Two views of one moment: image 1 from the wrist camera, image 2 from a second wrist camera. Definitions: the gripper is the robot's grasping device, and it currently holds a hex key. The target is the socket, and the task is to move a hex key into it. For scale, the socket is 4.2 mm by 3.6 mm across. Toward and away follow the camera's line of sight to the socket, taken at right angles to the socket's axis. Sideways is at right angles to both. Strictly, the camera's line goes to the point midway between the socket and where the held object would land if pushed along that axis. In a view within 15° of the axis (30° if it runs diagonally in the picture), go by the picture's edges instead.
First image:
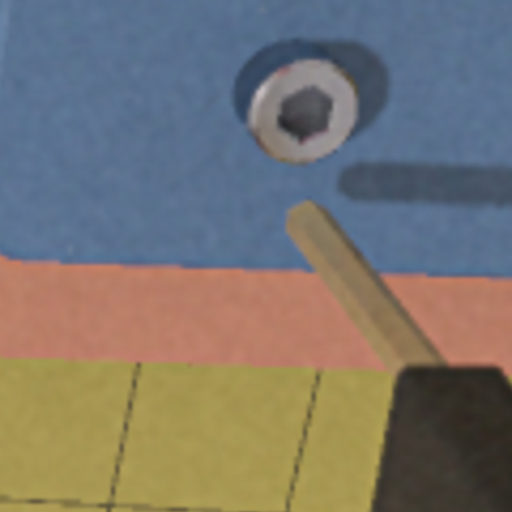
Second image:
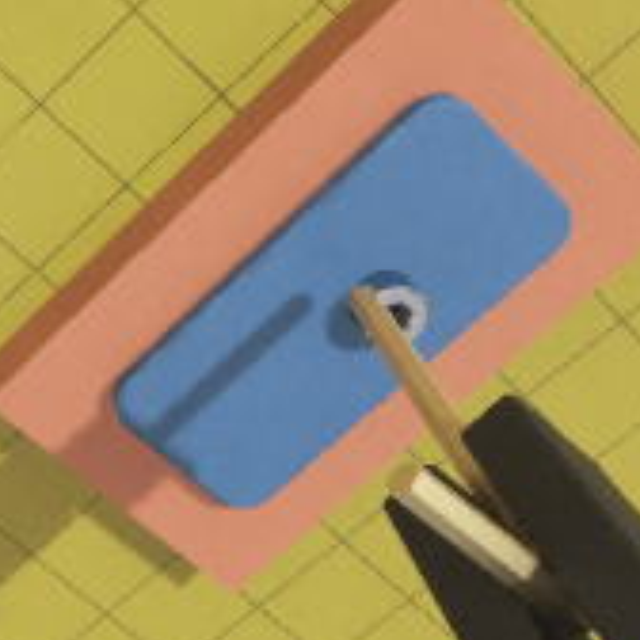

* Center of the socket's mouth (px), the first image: (306, 114)
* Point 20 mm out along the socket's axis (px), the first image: (398, 227)
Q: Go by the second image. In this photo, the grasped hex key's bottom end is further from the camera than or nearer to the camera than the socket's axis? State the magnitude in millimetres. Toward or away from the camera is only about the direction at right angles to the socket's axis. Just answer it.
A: Nearer, 6.8 mm
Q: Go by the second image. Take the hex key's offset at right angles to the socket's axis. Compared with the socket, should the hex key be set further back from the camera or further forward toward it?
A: Further back
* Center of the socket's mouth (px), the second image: (395, 319)
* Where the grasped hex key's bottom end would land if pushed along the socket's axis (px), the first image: (295, 204)
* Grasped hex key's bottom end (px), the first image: (305, 218)
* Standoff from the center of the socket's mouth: 2.6 mm
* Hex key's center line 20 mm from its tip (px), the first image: (400, 344)
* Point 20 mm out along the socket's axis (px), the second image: (459, 405)
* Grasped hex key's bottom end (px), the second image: (360, 296)
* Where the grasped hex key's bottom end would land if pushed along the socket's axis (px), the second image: (353, 286)
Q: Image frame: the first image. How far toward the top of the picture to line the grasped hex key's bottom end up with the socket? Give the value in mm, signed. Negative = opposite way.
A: 6.9
